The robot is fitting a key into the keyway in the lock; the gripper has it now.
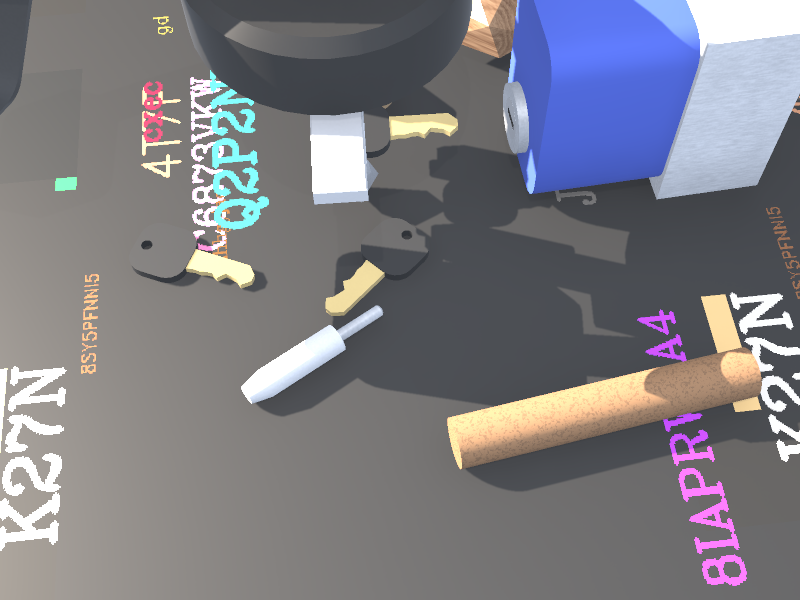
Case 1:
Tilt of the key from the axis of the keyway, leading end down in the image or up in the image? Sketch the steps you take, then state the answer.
Leading end at (457, 124)
30 mm back along its center line: (371, 130)
If it were straight, that would be at (372, 136)
The difference has a component of 6.0 px up in the image
At about 2.92 px/mm, that's 6.0 / 2.92 = 2.1 mm
Its rear end leans asin(2.1 / 30) = 4° that way, so its leading end points down in the image
Answer: Down
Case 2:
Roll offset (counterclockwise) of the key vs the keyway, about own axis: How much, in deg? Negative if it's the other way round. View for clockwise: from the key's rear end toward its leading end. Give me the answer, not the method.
-2
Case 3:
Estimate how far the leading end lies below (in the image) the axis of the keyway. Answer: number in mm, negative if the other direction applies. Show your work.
Leading end at (457, 124), keyway at (510, 118)
Gap along the axis ≈ 19.9 mm
Pushed straight in, it lands at (513, 117)
Its miss has a component of 1.0 px up in the image
Scale that way ≈ 2.88 px/mm
Offset = 1.0 / 2.88 = 0.3 mm
Answer: -0.3
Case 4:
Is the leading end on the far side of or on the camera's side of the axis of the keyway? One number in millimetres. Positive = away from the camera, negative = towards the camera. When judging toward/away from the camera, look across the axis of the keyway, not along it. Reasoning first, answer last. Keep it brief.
Leading end at (457, 124), keyway at (510, 118)
Gap along the axis ≈ 19.9 mm
Pushed straight in, it lands at (513, 117)
Its miss has a component of 2.8 px towards the camera
Scale that way ≈ 0.58 px/mm
Offset = 2.8 / 0.58 = 4.8 mm
Answer: -4.8
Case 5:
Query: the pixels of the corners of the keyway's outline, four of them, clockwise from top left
(508, 106), (513, 125), (513, 130), (507, 111)
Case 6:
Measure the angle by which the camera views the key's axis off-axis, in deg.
85
